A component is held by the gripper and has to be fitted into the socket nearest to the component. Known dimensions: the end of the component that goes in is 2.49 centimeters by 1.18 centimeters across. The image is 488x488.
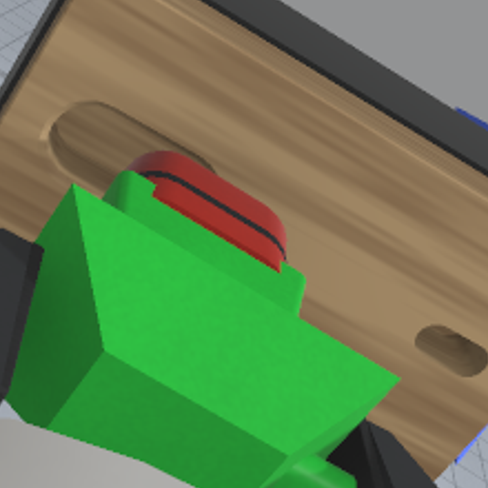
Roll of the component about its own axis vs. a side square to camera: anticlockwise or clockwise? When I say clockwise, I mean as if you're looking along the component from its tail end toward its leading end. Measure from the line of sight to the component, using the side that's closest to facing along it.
clockwise
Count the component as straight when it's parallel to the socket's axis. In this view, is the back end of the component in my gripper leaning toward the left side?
Yes
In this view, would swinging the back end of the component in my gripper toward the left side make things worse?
Yes
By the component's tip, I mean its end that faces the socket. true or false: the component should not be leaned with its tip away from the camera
false
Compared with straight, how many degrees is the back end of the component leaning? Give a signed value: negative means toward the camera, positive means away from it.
+2°
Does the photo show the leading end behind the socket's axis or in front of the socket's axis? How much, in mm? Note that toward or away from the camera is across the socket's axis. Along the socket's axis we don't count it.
behind, 5 mm
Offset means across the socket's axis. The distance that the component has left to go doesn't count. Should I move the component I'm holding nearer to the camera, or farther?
I should move it nearer.
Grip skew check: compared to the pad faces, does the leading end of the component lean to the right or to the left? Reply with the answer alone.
right
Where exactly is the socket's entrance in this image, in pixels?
[131, 171]
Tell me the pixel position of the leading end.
[204, 210]
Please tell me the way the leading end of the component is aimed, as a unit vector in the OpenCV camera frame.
[0.11, -0.43, 0.90]
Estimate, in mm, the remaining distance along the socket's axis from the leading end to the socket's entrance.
2 mm
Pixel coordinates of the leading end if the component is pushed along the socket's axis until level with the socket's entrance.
[203, 204]
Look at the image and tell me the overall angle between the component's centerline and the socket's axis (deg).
7°
